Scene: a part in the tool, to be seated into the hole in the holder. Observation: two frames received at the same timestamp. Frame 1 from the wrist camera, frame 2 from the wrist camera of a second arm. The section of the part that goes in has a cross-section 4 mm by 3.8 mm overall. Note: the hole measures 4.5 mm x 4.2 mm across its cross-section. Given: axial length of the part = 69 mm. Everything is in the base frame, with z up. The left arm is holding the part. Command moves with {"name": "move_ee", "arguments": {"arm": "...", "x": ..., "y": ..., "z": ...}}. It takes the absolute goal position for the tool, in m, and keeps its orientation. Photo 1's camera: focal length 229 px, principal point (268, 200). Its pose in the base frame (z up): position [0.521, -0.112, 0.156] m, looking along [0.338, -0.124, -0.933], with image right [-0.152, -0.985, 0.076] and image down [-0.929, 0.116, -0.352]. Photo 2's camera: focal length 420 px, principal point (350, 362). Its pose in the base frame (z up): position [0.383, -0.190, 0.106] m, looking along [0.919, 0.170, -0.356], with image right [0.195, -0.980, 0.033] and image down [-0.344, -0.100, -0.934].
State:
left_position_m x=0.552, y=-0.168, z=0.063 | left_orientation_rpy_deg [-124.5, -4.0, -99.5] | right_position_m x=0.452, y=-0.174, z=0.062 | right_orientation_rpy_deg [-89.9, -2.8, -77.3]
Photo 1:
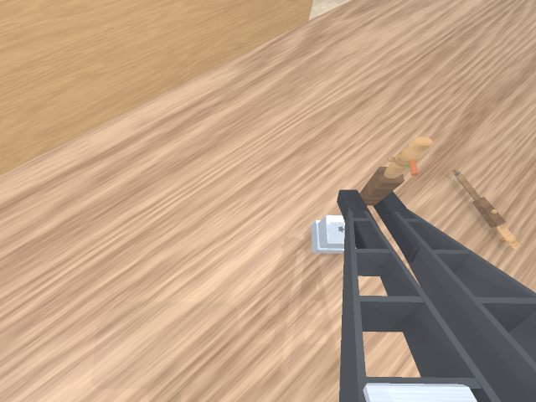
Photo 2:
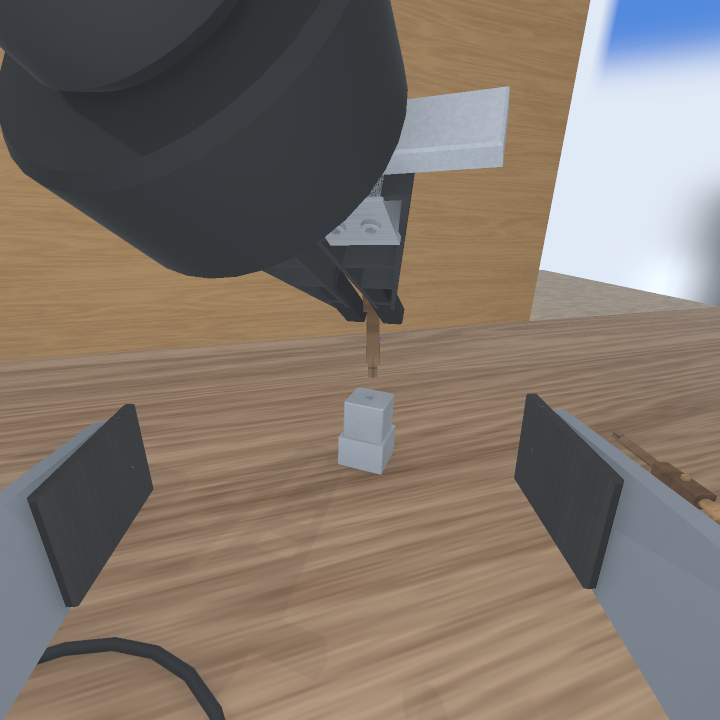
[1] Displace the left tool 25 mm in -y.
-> {"name": "move_ee", "arguments": {"arm": "left", "x": 0.552, "y": -0.193, "z": 0.063}}
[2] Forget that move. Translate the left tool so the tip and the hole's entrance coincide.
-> {"name": "move_ee", "arguments": {"arm": "left", "x": 0.549, "y": -0.168, "z": 0.054}}
